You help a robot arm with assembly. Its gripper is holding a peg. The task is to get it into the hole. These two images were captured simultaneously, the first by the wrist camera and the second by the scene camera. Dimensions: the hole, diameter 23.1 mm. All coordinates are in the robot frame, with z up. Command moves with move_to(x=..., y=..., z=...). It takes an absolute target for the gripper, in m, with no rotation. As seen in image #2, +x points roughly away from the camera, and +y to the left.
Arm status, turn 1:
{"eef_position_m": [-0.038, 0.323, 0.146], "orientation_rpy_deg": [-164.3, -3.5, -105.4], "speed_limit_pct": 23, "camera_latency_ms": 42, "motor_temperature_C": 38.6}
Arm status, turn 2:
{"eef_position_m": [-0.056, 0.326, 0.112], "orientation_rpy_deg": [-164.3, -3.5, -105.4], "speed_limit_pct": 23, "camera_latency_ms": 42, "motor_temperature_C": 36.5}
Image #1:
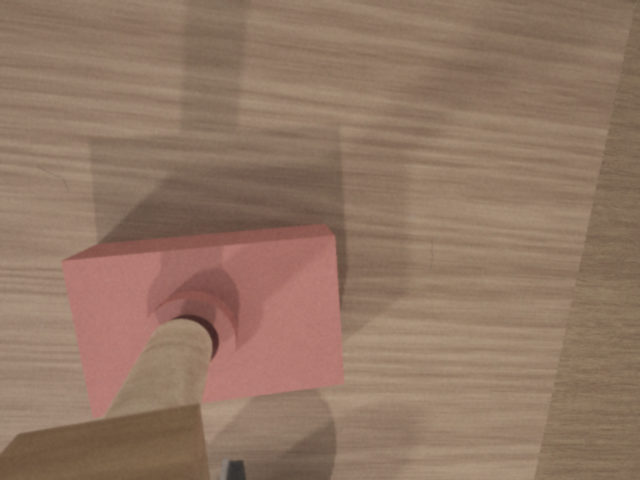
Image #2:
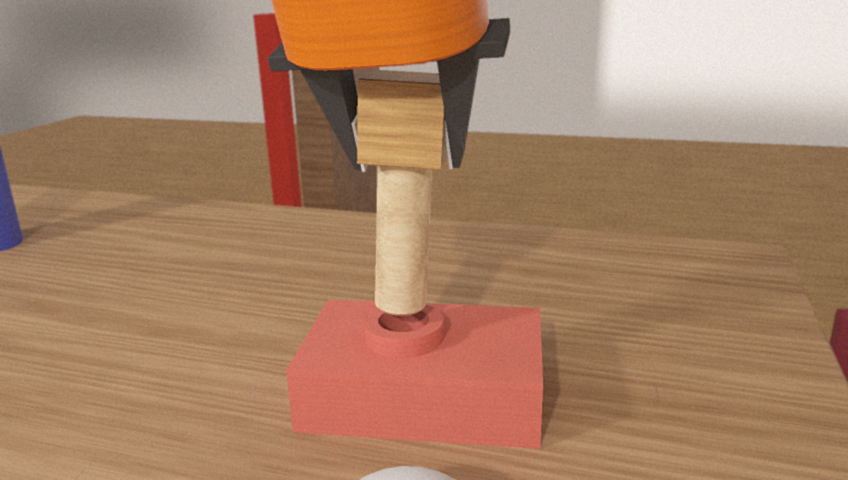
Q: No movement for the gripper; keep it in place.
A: move_to(x=-0.056, y=0.326, z=0.112)
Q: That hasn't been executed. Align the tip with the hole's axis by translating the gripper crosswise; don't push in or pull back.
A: move_to(x=-0.058, y=0.325, z=0.112)
